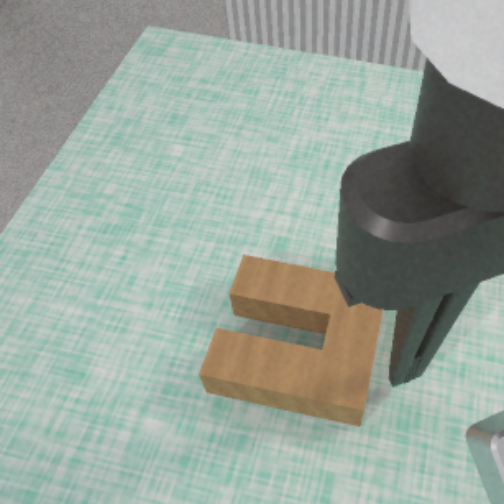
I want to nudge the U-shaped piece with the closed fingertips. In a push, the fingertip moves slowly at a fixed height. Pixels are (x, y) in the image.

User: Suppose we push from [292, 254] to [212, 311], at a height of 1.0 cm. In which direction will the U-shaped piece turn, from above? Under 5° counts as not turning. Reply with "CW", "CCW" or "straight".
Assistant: CCW

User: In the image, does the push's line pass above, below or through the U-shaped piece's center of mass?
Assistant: Above it

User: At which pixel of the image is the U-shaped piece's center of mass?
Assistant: [304, 337]

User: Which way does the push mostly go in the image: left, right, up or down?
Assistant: left
